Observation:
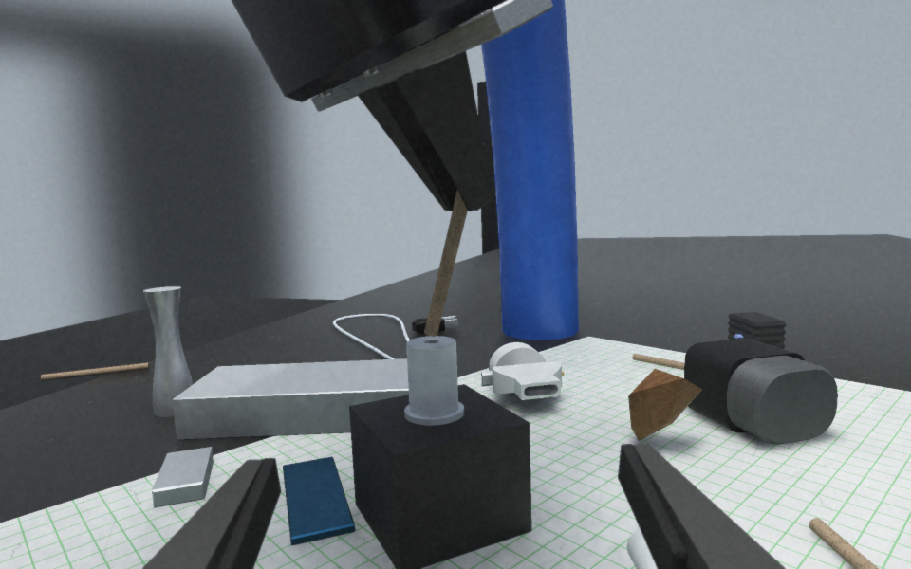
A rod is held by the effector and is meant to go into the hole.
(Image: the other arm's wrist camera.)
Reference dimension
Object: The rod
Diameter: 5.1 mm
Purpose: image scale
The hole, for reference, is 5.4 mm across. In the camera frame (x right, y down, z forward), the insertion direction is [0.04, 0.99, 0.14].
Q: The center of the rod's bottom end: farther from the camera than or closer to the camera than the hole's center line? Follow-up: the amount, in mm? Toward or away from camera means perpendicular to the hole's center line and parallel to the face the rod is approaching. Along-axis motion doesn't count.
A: Farther, 0.1 mm
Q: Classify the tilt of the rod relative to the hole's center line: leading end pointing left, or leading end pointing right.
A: Left
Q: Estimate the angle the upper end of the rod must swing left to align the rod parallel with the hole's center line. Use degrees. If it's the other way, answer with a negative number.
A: 14
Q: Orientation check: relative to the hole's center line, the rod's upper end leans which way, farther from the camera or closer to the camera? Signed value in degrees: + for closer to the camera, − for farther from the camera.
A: 13
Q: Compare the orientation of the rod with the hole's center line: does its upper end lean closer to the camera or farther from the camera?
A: Closer
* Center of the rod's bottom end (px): (430, 333)
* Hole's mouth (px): (431, 341)
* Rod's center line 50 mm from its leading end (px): (461, 204)
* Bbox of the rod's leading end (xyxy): [424, 330, 437, 336]
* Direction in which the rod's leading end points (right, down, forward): [-0.23, 0.92, 0.33]
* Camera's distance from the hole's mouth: 21.5 cm
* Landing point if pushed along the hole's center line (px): (431, 341)
